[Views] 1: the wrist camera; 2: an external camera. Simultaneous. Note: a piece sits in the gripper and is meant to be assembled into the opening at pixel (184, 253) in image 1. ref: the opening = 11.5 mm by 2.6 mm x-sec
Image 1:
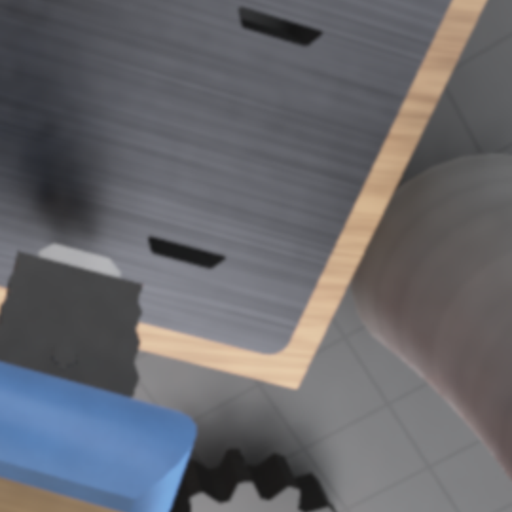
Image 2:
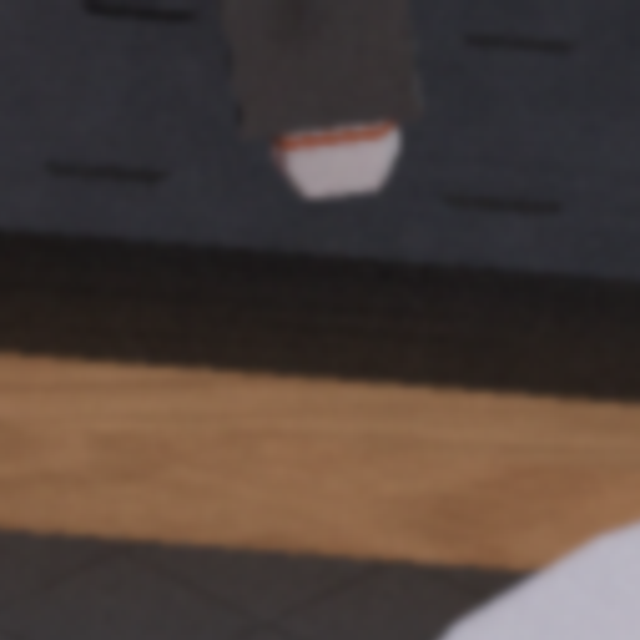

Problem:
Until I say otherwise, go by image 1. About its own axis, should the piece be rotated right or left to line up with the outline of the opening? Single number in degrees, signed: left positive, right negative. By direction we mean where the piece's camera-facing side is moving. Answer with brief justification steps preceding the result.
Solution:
Across its leading end, its midline runs from (52, 248) to (108, 262)
Matched to the opening, that would run from (53, 245) to (107, 265)
So it's rolled about 6° left
Final answer: -6

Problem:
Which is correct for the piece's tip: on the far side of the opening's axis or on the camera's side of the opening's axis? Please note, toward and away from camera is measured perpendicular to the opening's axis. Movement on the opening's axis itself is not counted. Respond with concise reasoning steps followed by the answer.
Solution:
Image 1: leading end at (80, 255), opening at (184, 253)
Image 2: leading end at (341, 188), opening at (503, 204)
Let g be the gap along the axis, d the offset away from image 1's camera, and s the offset to the right in image 1
s ≈ -13.6 mm
In image 1 it looks -4.6 mm out along the axis: 0.54 g + 0.84 d + 0.09 s = -4.6
In image 2 it looks 0.3 mm out along the axis: 0.9 g - 0.37 d + 0.24 s = 0.3
Solving: g = 1.8 mm, d = -5.2 mm
Final answer: camera's side

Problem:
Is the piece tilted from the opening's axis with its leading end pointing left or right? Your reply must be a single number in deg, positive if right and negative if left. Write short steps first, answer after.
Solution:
Leading end at (80, 255)
30 mm back along its center line: (51, 416)
If it were straight, that would be at (107, 410)
The difference has a component of 55.7 px left
At about 9.94 px/mm, that's 55.7 / 9.94 = 5.6 mm
Its back end leans asin(5.6 / 30) = 11° that way, so its leading end points right
Final answer: 11
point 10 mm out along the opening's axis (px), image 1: (201, 294)
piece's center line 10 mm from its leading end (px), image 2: (326, 87)
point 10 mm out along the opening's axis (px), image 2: (510, 99)
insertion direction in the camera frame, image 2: [-0.07, 0.78, 0.62]
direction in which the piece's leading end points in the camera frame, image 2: [0.10, 0.73, 0.68]
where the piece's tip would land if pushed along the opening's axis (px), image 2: (340, 208)
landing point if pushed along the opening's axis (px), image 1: (79, 248)
